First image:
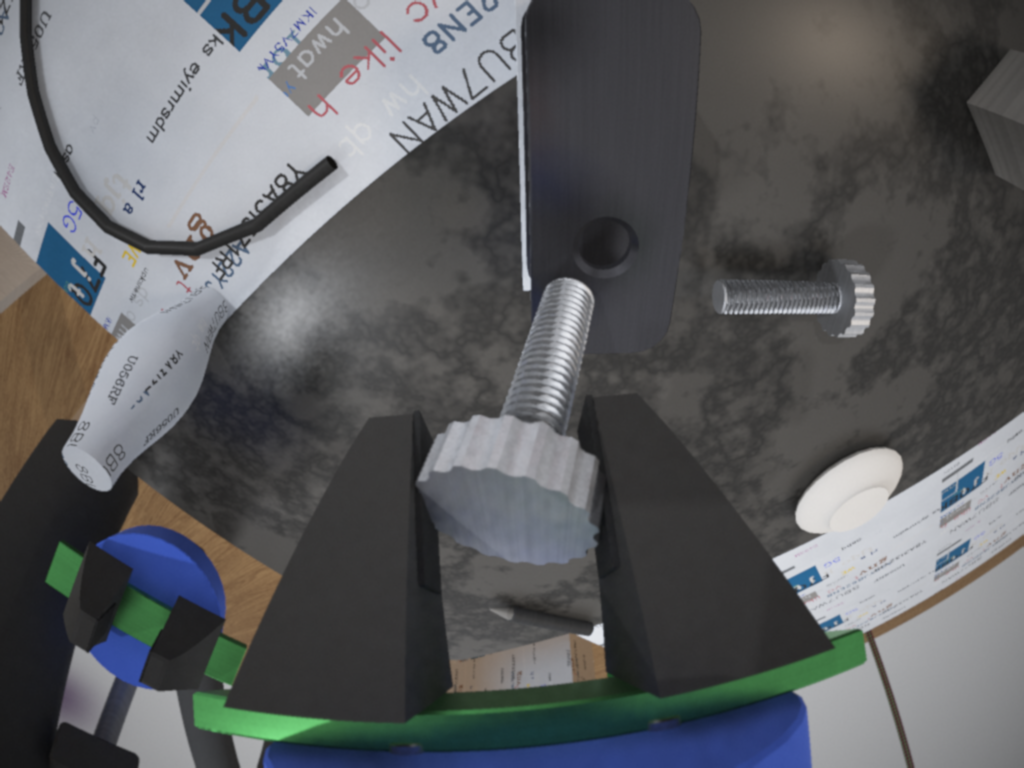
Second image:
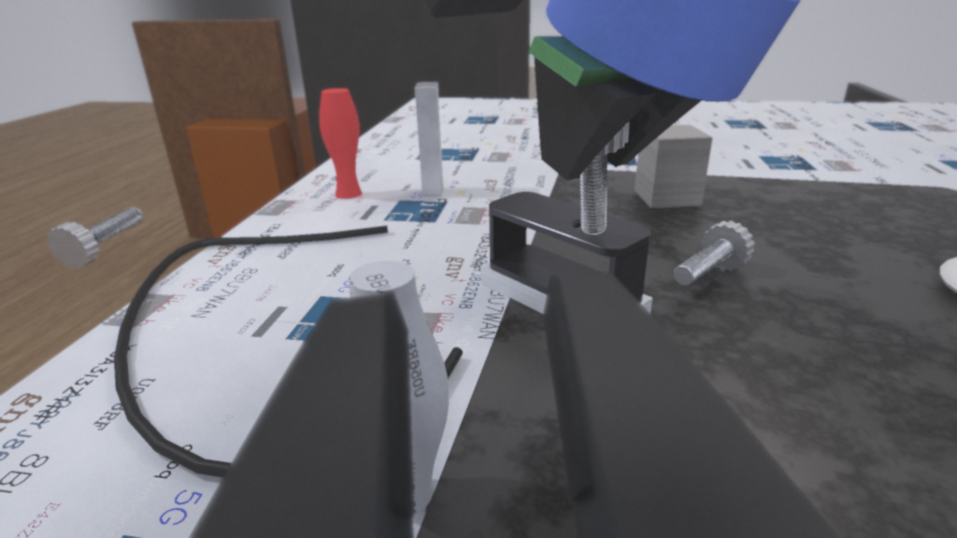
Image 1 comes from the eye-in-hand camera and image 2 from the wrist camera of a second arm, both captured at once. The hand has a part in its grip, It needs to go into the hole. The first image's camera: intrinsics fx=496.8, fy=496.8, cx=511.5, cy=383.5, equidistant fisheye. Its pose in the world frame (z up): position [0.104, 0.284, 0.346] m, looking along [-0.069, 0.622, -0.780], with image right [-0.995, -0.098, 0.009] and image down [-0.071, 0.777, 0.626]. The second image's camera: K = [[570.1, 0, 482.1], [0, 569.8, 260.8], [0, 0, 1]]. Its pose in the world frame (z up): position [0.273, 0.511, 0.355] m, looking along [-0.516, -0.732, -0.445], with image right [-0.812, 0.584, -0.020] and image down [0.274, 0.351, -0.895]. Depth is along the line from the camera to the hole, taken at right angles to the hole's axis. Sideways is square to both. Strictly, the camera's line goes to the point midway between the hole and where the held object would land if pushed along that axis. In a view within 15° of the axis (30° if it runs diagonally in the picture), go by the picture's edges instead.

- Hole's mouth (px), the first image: (605, 248)
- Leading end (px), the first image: (568, 298)
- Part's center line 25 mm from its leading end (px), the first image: (547, 373)
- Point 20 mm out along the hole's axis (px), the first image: (623, 289)
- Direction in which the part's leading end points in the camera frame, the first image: [0.25, -0.70, 0.67]
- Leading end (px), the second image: (593, 227)
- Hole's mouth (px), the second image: (586, 224)
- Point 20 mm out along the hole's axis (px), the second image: (588, 186)
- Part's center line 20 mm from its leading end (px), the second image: (593, 193)
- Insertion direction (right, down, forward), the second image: [0.02, 0.90, 0.44]
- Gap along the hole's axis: 3.9 mm
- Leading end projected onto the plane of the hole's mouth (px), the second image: (593, 235)
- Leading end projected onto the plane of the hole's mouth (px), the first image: (567, 290)

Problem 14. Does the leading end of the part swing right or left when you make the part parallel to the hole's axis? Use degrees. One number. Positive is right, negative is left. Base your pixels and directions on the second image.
-3

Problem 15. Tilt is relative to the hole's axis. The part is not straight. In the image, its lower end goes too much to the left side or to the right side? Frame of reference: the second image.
right

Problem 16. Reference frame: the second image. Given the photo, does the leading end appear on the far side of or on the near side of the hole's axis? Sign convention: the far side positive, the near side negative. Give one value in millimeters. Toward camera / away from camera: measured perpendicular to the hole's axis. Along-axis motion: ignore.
-13.2

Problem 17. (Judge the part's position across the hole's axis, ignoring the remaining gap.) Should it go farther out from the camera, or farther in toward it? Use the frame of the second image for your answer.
Farther out from the camera, 13.2 mm.

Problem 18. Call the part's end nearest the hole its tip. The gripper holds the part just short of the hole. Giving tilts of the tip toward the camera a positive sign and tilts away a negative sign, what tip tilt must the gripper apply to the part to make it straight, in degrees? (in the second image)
+16°

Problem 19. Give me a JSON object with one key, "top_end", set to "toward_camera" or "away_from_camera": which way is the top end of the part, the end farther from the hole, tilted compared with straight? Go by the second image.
{"top_end": "toward_camera"}
